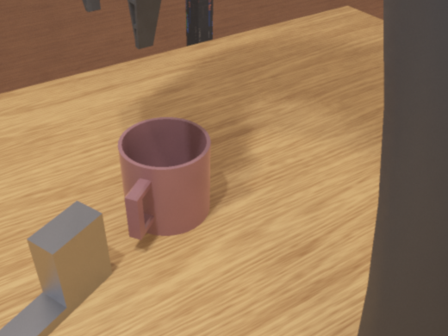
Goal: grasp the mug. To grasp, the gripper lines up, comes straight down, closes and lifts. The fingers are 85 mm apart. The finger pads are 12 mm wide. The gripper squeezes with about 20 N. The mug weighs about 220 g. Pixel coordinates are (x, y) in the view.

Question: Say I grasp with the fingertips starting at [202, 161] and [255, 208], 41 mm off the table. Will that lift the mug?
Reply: No.
